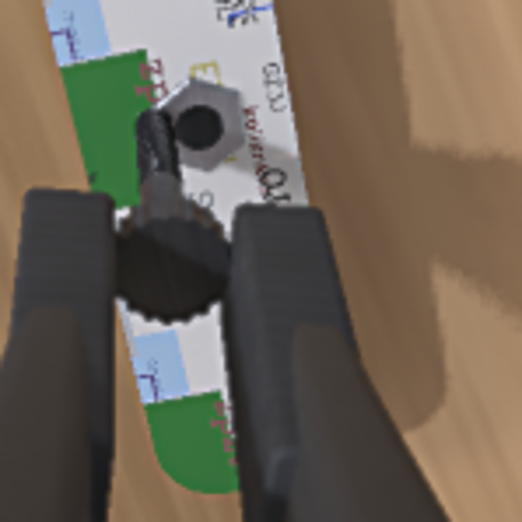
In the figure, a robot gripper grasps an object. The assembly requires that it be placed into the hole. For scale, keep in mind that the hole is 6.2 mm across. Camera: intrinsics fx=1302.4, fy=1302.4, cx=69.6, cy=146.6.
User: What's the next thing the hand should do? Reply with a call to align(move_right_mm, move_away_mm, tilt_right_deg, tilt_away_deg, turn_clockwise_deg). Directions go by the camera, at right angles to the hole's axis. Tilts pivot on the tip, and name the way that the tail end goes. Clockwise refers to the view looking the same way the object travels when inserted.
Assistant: align(5.5, 1.8, 0, 0, 0)
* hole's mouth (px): (199, 127)
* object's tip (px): (154, 125)
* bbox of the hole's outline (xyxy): [174, 104, 224, 150]
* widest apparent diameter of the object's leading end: 39 px
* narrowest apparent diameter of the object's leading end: 36 px
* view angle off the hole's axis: 22 degrees
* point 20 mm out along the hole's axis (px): (212, 193)
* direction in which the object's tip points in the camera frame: [0.02, -0.38, 0.93]
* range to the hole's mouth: 16.4 cm
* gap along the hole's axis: 1.3 mm
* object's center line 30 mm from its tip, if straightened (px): (166, 231)
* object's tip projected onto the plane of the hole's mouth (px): (153, 121)
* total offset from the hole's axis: 5.8 mm
